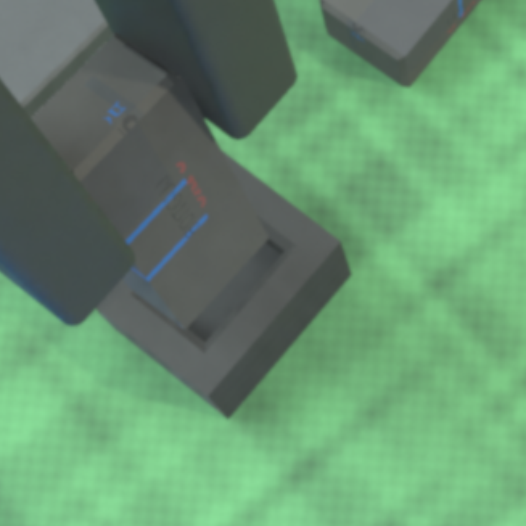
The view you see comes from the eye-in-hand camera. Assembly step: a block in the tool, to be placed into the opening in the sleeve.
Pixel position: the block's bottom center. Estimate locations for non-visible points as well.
x=201, y=266
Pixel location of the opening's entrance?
x=213, y=269
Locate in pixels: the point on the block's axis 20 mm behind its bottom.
x=149, y=187
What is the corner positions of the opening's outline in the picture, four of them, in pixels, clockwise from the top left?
x=223, y=201, x=283, y=247, x=203, y=339, x=143, y=292
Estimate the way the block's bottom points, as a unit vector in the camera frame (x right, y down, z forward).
[0.11, 0.35, 0.93]
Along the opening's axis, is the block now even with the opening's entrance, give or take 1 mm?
No
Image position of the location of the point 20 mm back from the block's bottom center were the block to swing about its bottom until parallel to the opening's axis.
x=165, y=210
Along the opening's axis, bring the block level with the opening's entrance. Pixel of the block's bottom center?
x=219, y=294
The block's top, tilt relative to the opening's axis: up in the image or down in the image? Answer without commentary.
Up
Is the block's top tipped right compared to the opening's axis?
No
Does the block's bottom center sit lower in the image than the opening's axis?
Yes
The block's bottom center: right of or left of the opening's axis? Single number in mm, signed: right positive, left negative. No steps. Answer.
1
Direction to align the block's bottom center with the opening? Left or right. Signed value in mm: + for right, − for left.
-1
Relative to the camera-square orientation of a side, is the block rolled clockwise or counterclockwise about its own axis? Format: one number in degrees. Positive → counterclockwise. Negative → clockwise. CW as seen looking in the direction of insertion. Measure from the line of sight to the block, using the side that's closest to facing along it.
18
